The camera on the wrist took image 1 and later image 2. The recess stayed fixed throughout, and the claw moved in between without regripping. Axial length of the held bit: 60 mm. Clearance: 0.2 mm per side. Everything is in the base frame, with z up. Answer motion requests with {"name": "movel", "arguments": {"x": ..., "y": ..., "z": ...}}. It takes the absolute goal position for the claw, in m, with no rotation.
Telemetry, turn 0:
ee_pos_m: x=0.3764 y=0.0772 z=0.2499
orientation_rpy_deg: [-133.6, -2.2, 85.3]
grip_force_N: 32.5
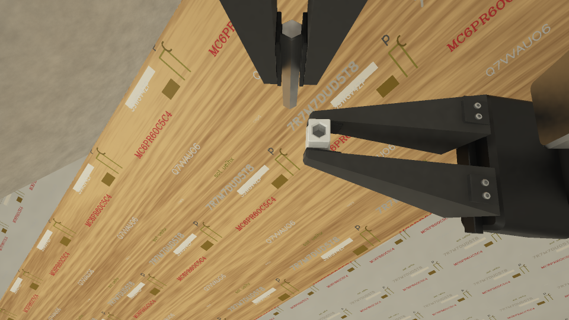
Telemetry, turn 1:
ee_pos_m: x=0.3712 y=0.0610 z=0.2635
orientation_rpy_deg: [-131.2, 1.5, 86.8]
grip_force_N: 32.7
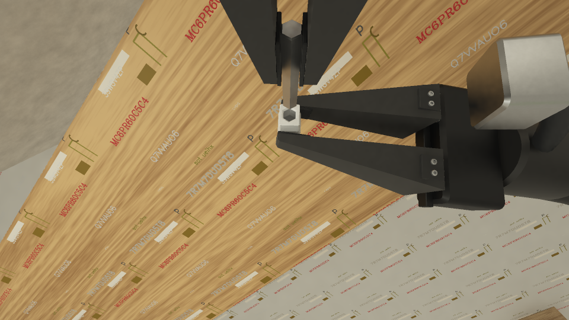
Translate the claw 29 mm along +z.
{"name": "movel", "arguments": {"x": 0.3712, "y": 0.0610, "z": 0.2925}}
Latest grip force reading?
32.7 N
